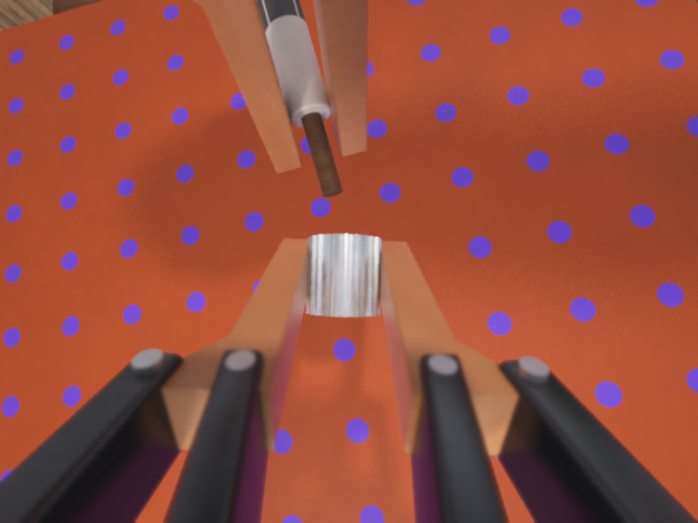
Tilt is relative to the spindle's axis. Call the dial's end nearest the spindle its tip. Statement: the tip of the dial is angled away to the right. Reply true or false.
true
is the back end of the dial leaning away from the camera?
no
